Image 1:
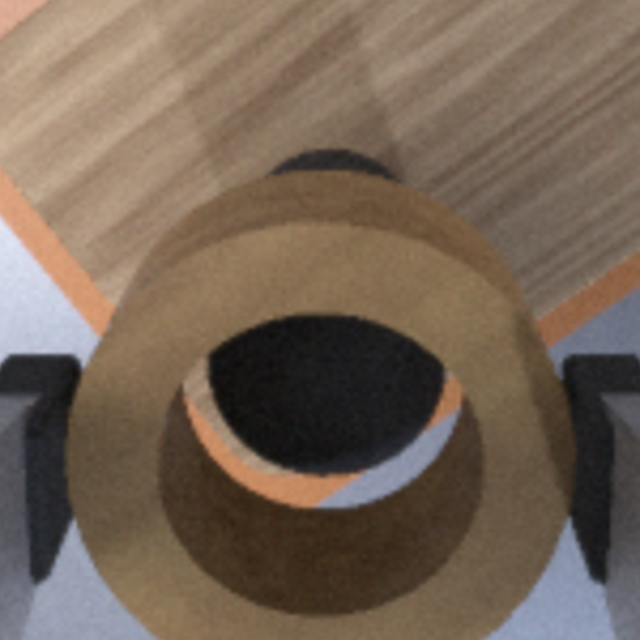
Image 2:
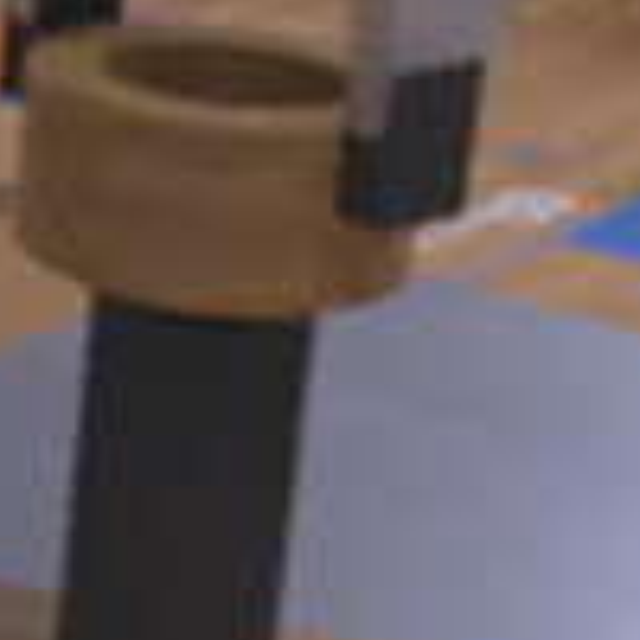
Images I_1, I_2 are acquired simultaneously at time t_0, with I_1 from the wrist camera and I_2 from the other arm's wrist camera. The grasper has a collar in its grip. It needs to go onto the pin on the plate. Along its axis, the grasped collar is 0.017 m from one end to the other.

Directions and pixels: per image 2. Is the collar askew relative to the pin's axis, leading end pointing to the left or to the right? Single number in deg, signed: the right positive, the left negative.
0
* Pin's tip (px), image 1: [326, 366]
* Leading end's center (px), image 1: [323, 380]
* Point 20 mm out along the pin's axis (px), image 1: [324, 464]
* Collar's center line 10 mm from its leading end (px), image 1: [322, 428]
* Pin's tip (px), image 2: [205, 290]
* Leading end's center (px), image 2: [209, 250]
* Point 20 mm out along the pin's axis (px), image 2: [228, 86]
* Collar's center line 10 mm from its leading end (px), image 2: [221, 149]
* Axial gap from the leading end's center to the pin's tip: 4.0 mm
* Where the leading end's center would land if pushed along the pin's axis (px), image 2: [205, 291]
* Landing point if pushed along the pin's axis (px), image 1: [324, 363]
